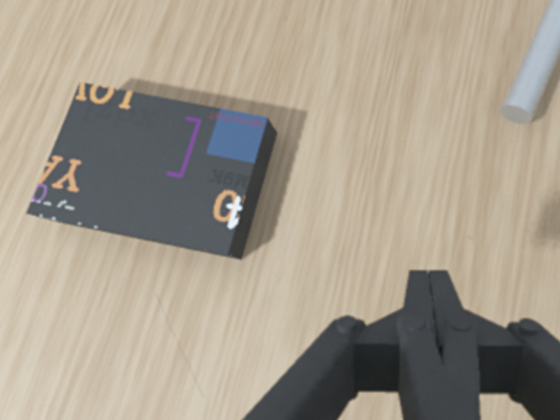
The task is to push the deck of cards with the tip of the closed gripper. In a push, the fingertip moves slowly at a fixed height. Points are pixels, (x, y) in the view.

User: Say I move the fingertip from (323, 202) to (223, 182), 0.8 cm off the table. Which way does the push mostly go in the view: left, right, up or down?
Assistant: left

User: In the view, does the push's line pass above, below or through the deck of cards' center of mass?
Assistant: Through it

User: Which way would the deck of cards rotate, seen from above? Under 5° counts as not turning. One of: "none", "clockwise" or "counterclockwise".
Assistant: none
